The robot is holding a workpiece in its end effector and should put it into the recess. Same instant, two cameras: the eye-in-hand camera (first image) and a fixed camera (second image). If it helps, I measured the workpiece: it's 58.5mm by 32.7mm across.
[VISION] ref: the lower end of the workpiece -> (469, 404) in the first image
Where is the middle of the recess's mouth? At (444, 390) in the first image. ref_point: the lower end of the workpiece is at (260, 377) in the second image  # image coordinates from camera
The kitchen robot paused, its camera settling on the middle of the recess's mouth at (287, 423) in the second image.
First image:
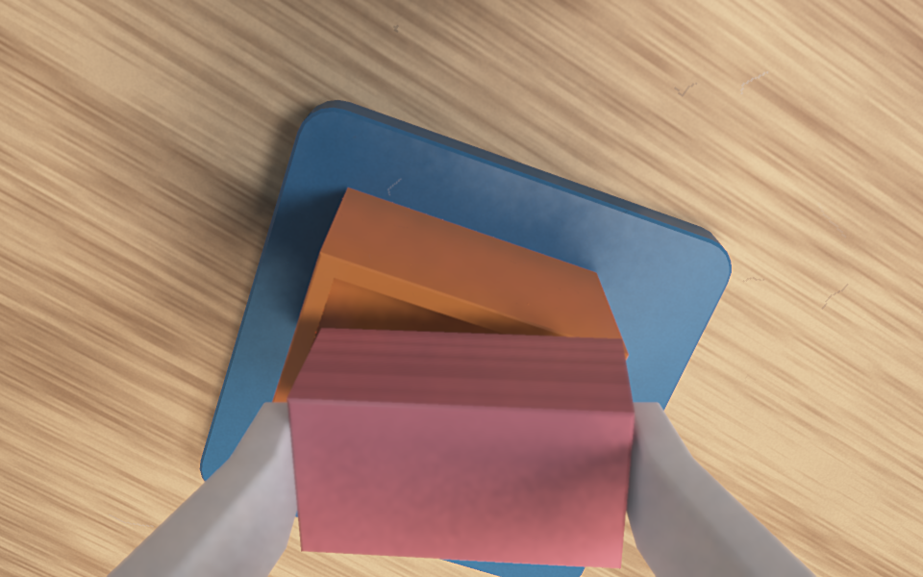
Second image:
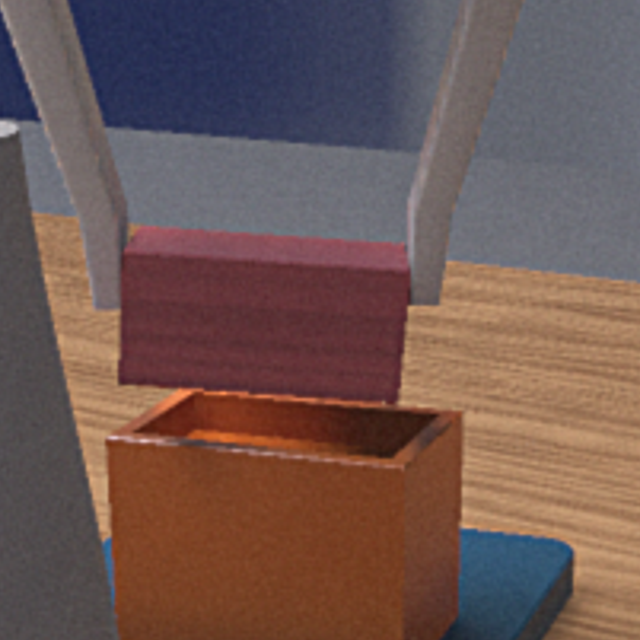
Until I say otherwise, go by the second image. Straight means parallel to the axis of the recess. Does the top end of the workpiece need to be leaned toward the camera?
Yes

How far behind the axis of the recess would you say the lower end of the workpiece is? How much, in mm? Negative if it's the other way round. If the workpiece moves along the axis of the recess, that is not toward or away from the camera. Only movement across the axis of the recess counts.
-3

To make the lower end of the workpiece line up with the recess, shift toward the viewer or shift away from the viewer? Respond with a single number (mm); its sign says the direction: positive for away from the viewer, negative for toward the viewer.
3

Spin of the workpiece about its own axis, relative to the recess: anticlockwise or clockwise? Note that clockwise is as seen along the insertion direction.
anticlockwise
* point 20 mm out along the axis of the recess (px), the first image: (442, 439)
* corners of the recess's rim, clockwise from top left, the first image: (333, 277), (602, 366), (543, 493), (288, 414)
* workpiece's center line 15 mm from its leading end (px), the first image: (464, 446)
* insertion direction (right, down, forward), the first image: [0.00, -0.37, 0.93]
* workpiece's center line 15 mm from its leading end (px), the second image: (265, 307)
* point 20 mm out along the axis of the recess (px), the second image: (285, 333)
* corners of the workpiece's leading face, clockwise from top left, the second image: (135, 352), (391, 370), (395, 404), (120, 385)
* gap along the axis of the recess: 11 mm
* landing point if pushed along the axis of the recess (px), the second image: (261, 427)
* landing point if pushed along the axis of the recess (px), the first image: (469, 378)

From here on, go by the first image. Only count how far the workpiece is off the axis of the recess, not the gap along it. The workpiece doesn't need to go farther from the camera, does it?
Yes, it does.

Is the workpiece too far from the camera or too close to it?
Too close to the camera, by 3 mm.
